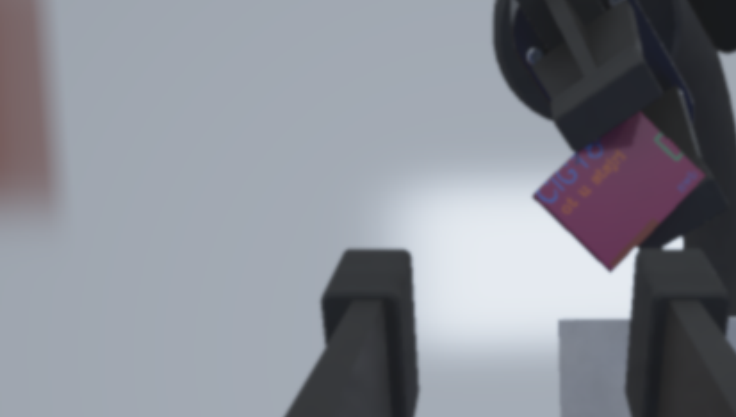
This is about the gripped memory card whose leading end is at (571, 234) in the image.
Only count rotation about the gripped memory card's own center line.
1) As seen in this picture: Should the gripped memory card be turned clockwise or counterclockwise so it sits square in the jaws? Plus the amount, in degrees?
26° clockwise
